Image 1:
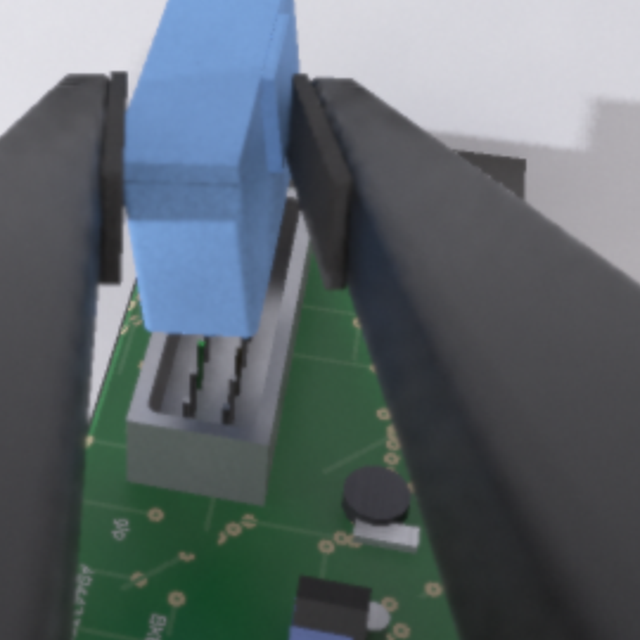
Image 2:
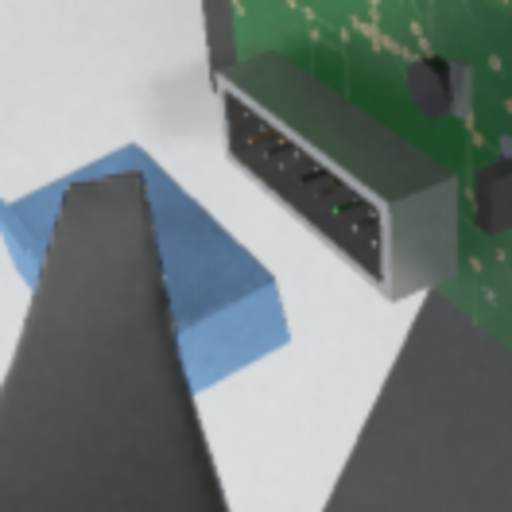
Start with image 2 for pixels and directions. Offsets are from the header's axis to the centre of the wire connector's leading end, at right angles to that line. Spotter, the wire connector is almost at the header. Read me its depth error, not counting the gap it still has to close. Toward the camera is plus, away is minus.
+2.9 mm

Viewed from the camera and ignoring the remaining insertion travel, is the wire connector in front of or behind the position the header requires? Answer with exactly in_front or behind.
in_front

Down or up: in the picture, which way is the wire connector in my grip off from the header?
down

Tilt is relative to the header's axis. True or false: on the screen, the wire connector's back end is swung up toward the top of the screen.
False

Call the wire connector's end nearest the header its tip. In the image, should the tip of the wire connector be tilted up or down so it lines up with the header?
down

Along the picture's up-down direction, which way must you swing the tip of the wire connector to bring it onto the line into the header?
Downward

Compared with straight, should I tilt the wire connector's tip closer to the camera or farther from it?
Farther from the camera.

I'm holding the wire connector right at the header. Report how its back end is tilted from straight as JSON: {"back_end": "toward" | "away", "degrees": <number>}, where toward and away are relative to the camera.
{"back_end": "away", "degrees": 5}

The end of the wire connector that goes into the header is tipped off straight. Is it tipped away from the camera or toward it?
toward
